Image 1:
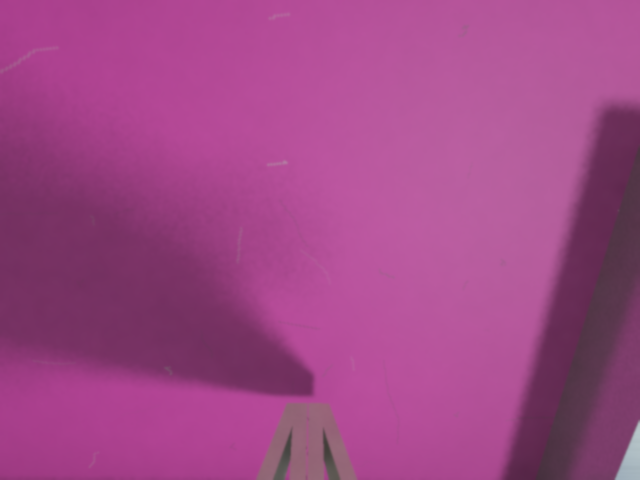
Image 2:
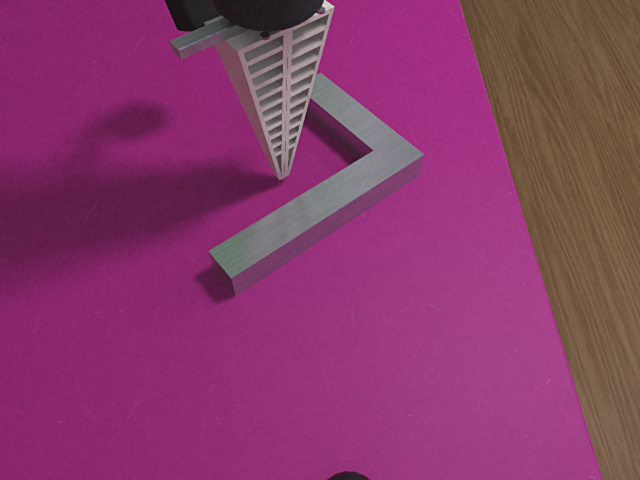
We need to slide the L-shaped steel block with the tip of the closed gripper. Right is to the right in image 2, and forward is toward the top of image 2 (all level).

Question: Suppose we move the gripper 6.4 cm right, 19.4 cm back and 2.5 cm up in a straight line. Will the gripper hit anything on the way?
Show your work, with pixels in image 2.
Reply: Path of the gripper's tip: [281, 175] to [403, 461]
Height above the table: 0.7 cm to 3.2 cm
After 3.1 cm, a finger hits the L-shaped steel block at [297, 197].
Answer: Yes.
